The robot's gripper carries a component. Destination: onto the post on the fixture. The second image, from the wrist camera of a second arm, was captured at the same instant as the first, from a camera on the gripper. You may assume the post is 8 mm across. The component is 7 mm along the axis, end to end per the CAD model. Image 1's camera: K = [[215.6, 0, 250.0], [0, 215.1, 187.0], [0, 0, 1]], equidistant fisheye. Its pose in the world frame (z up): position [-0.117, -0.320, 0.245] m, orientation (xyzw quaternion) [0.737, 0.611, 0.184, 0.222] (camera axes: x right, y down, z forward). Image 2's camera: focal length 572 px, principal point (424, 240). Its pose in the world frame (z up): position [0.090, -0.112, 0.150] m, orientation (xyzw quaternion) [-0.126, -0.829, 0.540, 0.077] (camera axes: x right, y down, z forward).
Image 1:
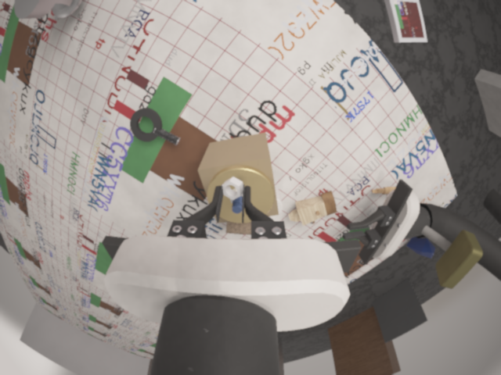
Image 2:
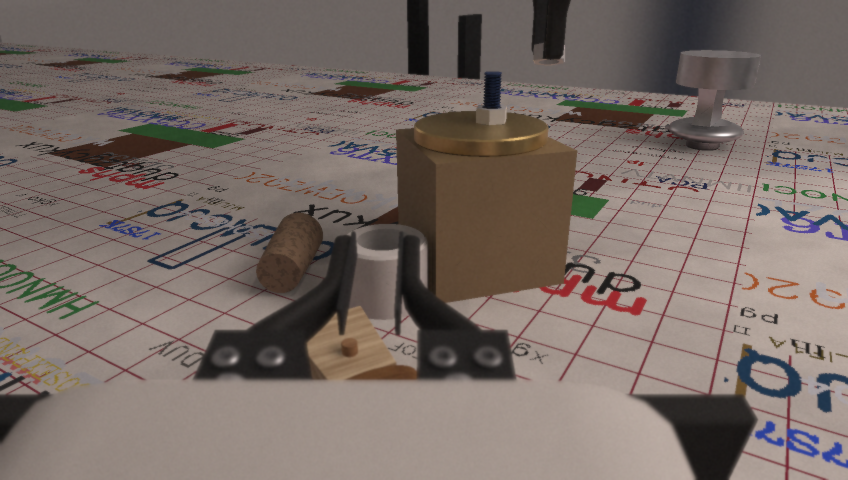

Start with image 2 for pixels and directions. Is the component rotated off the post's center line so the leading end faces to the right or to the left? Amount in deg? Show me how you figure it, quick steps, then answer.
Leading end at (548, 62)
10 mm back along its center line: (549, 38)
If it were straight, that would be at (550, 37)
The difference has a component of 0.8 px to the left
At about 2.35 px/mm, that's 0.8 / 2.35 = 0.3 mm
Its tail end leans asin(0.3 / 10) = 2° that way, so its leading end points to the right
So: Right, 2°
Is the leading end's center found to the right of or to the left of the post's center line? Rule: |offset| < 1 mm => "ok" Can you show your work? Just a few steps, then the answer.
Leading end at (548, 62), post at (493, 72)
Gap along the axis ≈ 3.8 mm
Pushed straight on, it lands at (548, 71)
Its miss has a component of 55.1 px to the right
Scale that way ≈ 2.31 px/mm
Offset = 55.1 / 2.31 = 23.9 mm
So: Right
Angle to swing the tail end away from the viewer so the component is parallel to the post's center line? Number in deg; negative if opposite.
-20
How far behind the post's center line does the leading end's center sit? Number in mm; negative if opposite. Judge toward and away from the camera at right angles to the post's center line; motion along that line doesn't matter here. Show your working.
Image 2: leading end at (548, 62), post at (493, 72)
Image 1: leading end at (235, 186), post at (236, 210)
Let g be the gap along the axis, d the offset away from image 2's camera, and s the offset to the right in image 2
s ≈ 23.9 mm
In image 2 it looks 4.5 mm out along the axis: 0.99 g + 0.13 d - 0.01 s = 4.5
In image 1 it looks -2.6 mm across the axis (right is positive): -0.98 d + 0.17 s = -2.6
Solving: g = 3.9 mm, d = 6.8 mm
So: 6.8
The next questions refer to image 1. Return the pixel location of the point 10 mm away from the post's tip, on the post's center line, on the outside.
(236, 218)
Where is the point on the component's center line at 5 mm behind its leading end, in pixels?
(232, 189)
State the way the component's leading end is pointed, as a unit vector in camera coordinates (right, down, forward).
[0.33, -0.47, 0.82]
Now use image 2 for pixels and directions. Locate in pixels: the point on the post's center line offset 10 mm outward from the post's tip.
(494, 48)
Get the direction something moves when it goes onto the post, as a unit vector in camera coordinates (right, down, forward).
[0.01, 0.91, 0.41]
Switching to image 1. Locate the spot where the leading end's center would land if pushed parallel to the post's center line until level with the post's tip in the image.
(235, 183)
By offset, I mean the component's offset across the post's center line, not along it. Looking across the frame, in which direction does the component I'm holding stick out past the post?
To the left.
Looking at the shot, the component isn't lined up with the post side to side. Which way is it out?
Left
